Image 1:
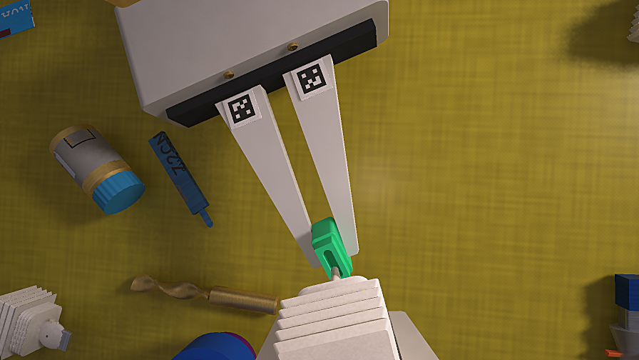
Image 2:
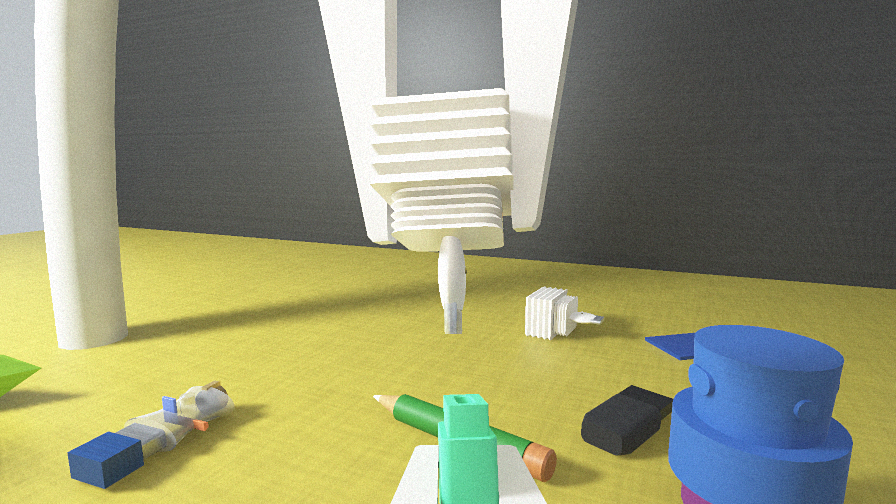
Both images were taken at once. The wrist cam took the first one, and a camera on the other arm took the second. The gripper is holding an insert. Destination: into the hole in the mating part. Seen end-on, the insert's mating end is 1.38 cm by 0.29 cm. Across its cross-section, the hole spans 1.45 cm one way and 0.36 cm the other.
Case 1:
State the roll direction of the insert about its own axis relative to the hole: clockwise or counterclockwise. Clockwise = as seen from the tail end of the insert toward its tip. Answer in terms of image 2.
Clockwise
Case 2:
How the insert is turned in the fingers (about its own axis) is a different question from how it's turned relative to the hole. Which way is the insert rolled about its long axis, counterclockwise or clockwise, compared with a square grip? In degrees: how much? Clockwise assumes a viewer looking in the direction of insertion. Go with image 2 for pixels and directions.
Counterclockwise, 12.9 deg
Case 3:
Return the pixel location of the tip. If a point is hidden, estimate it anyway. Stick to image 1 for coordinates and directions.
x=338, y=280
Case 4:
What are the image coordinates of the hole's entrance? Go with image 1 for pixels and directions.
x=332, y=264
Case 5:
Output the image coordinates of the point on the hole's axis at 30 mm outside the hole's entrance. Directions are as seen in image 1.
x=335, y=308
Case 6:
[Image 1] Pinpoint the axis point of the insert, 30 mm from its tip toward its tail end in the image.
x=342, y=334
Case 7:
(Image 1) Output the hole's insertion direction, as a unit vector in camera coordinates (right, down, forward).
[0.00, -0.30, 0.95]
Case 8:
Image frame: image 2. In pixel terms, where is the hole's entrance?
x=464, y=399
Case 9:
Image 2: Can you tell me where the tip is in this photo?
x=453, y=333
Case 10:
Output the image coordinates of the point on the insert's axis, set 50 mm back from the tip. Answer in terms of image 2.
x=448, y=130
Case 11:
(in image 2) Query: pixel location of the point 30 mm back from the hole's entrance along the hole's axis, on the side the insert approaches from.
x=460, y=269
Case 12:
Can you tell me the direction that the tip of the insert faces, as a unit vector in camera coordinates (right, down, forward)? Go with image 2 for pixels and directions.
[0.02, 0.99, -0.16]
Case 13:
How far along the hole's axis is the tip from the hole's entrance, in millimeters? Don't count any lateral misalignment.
14.9 mm
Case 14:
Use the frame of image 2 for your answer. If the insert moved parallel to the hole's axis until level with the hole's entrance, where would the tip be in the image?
x=455, y=399
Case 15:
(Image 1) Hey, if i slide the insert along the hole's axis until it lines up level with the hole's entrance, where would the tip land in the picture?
x=336, y=261
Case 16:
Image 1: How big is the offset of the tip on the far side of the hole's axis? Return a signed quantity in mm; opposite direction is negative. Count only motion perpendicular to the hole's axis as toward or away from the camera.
-1.3
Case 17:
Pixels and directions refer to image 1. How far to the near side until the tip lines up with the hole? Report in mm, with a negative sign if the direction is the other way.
-1.3
